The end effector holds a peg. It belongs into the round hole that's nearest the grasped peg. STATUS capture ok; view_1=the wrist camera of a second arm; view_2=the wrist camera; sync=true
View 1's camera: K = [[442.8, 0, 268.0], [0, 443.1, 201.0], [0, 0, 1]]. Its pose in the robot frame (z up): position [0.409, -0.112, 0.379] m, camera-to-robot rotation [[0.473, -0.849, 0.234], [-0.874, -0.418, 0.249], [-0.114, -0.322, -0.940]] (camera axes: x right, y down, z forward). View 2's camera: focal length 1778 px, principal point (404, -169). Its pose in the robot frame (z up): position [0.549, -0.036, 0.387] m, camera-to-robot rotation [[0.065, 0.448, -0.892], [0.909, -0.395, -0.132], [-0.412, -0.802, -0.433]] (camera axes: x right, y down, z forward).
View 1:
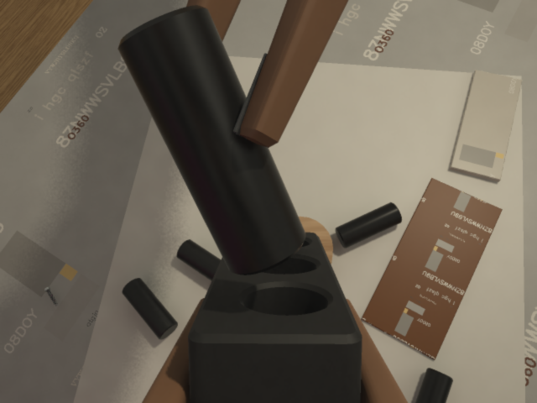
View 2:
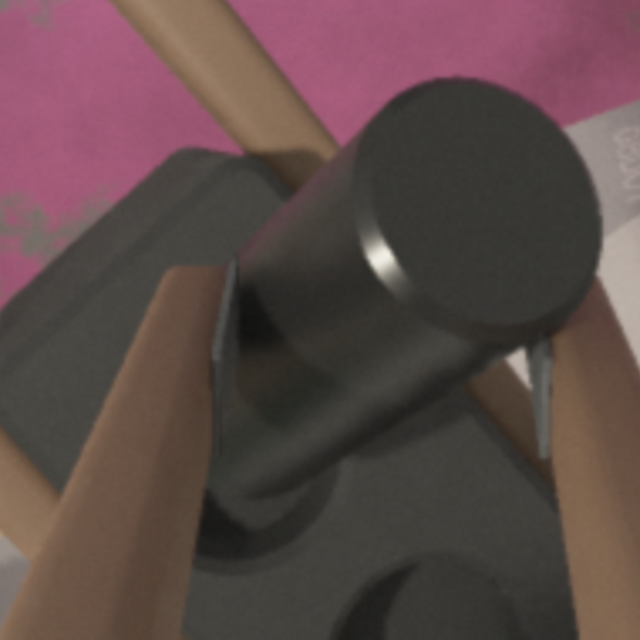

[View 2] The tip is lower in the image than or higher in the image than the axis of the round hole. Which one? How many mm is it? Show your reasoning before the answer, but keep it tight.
Tip at (245, 392), round hole at (240, 452)
Gap along the axis ≈ 12.8 mm
Pushed straight in, it lands at (229, 373)
Its miss has a component of 79.0 px up in the image
Scale that way ≈ 10.38 px/mm
Offset = 79.0 / 10.38 = 7.6 mm
Final answer: 7.6 mm higher
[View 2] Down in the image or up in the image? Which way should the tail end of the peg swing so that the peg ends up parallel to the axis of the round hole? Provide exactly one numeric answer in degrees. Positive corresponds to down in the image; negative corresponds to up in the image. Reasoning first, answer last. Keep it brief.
Tip at (245, 392)
50 mm back along its center line: (465, 216)
If it were straight, that would be at (338, 506)
The difference has a component of 276.3 px up in the image
At about 15.01 px/mm, that's 276.3 / 15.01 = 18.4 mm
Its tail end leans asin(18.4 / 50) = 22° that way, so its tip points down in the image
Final answer: +22
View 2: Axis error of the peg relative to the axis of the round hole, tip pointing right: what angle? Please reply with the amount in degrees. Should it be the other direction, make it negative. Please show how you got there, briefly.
Tip at (245, 392)
50 mm back along its center line: (465, 216)
If it were straight, that would be at (338, 506)
The difference has a component of 140.9 px right
At about 14.2 px/mm, that's 140.9 / 14.2 = 9.9 mm
Its tail end leans asin(9.9 / 50) = 11° that way, so its tip points left
Final answer: -11
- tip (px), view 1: (268, 253)
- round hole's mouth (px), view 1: (285, 296)
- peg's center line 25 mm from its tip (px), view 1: (222, 155)
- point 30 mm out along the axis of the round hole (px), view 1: (286, 176)
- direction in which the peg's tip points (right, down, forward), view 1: [0.40, 0.88, 0.26]
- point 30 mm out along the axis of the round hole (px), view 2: (284, 517)
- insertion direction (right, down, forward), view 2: [-0.21, 0.15, 0.97]
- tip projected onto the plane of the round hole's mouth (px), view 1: (268, 306)
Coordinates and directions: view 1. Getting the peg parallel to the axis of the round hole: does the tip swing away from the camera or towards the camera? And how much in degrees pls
9 degrees towards
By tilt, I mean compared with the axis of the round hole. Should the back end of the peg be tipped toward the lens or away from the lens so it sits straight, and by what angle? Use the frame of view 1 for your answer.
Away from the lens, 9°
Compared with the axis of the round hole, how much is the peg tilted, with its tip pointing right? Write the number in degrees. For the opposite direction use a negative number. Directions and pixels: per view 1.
+23
